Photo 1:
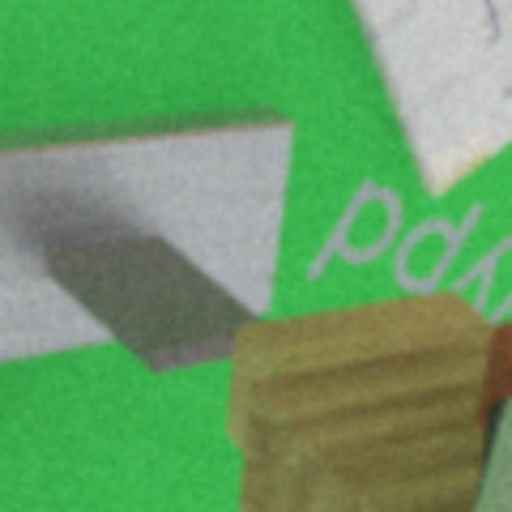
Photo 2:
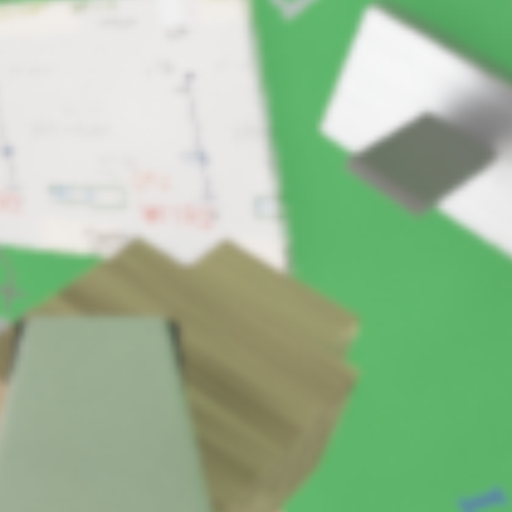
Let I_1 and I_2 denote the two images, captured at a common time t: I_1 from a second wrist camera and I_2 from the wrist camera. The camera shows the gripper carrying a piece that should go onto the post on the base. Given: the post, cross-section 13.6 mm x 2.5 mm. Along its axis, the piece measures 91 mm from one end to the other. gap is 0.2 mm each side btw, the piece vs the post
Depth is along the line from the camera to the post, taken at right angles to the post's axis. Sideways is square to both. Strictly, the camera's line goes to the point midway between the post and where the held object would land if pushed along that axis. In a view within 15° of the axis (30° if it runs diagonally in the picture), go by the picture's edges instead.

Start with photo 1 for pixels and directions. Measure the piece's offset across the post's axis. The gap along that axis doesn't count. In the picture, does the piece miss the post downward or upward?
It misses upward in the picture.
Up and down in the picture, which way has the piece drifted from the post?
Up
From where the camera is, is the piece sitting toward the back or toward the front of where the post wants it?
front
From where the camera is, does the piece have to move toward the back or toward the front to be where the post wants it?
back
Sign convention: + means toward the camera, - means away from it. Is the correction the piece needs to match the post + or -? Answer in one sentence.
The correction is -.
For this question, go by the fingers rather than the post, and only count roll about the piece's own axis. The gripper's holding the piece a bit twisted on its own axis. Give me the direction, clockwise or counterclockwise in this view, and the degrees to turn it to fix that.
Counterclockwise, 12°
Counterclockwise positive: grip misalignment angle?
-12°
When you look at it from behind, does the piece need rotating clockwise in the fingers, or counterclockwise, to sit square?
counterclockwise
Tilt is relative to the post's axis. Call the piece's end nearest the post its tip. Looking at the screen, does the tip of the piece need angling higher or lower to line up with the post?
Lower
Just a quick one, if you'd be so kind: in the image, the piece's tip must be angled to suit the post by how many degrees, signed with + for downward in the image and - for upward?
+4°
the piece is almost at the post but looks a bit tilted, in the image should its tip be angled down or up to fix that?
its tip should be angled down.
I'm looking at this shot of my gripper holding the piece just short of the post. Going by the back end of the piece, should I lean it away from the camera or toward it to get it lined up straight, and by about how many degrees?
Away from the camera, 3°
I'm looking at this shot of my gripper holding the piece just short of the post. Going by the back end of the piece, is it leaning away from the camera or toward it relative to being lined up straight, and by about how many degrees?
Toward the camera, 3°
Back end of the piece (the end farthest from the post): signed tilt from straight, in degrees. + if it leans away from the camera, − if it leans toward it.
-3°
